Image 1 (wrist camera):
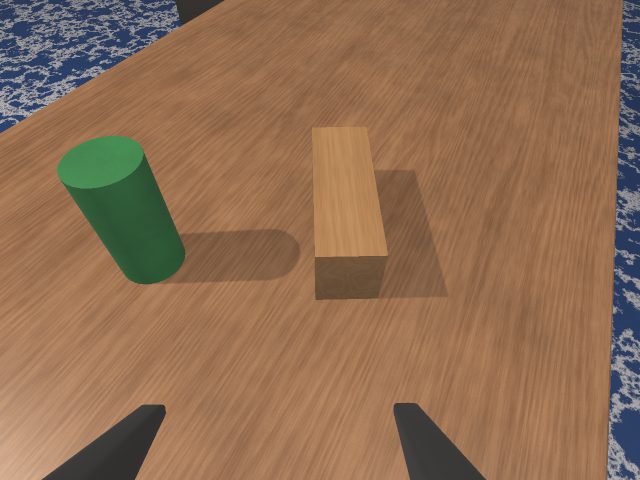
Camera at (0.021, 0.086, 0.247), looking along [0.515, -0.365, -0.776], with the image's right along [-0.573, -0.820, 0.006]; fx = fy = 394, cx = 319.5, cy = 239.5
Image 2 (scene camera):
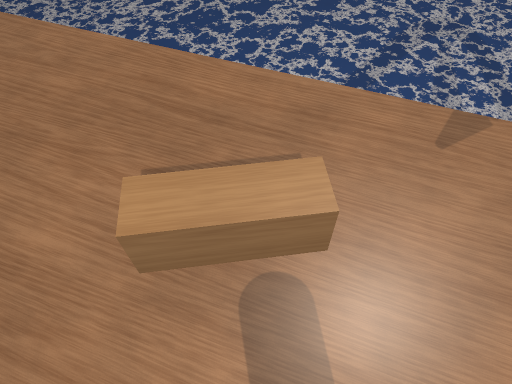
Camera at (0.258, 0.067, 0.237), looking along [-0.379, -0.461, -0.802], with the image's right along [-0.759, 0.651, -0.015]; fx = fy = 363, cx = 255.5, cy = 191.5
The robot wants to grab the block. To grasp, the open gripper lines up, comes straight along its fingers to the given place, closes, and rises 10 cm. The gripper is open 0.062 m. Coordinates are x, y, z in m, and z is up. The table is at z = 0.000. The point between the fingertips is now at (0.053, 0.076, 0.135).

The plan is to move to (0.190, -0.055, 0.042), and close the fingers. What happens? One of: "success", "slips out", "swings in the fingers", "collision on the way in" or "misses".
success

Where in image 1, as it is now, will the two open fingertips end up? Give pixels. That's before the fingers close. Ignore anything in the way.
(302, 186) and (384, 185)

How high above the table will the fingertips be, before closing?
0.042 m

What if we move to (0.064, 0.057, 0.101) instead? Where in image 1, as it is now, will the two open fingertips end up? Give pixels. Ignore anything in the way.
(231, 381) and (398, 380)

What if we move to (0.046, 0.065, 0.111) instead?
(231, 429) and (424, 427)

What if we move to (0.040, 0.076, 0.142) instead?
(176, 448) and (433, 446)

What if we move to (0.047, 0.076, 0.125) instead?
(183, 438) and (402, 436)

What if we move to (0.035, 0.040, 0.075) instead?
(314, 438) and (469, 437)

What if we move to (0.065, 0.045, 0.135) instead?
(247, 318) and (442, 317)

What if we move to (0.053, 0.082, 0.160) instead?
(106, 390) and (392, 388)
